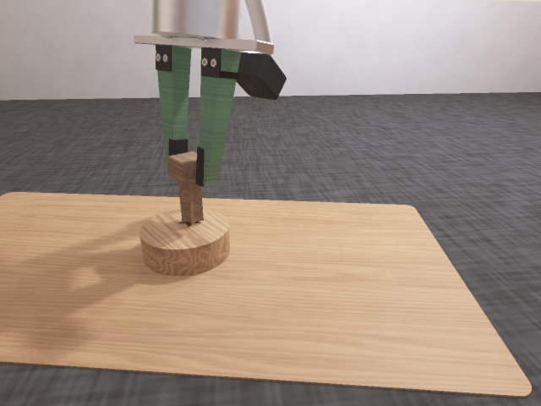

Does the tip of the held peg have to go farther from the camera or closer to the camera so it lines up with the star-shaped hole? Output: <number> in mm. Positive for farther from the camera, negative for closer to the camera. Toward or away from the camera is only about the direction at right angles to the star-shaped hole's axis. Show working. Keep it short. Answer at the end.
Leading end at (193, 219), star-shaped hole at (190, 221)
Gap along the axis ≈ 2.4 mm
Pushed straight in, it lands at (193, 222)
Its miss has a component of 1.1 px closer to the camera
Scale that way ≈ 0.55 px/mm
Offset = 1.1 / 0.55 = 2.0 mm
Answer: 2.0
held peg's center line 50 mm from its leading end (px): (187, 158)
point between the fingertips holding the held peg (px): (191, 178)
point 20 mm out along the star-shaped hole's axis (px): (187, 198)
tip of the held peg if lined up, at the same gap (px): (189, 218)
